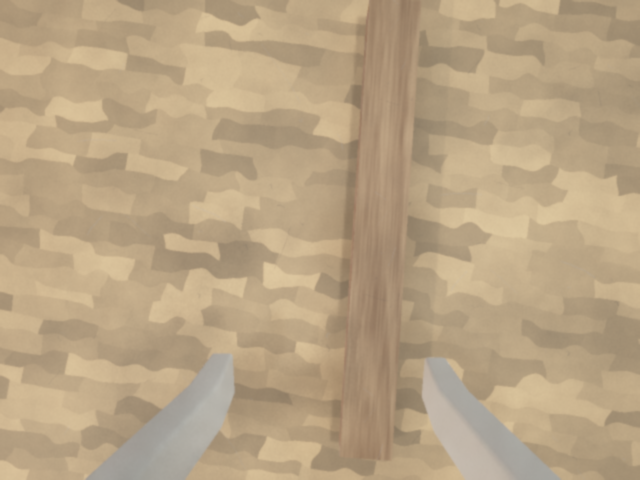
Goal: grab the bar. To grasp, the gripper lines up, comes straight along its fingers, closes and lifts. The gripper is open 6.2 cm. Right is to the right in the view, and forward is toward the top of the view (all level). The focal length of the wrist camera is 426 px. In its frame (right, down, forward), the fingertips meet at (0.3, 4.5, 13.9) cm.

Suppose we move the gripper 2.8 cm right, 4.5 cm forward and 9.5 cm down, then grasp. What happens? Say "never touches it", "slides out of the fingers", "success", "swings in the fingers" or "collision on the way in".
success

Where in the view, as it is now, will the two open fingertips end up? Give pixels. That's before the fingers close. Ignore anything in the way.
(322, 238) and (436, 240)

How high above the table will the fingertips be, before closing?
2.0 cm
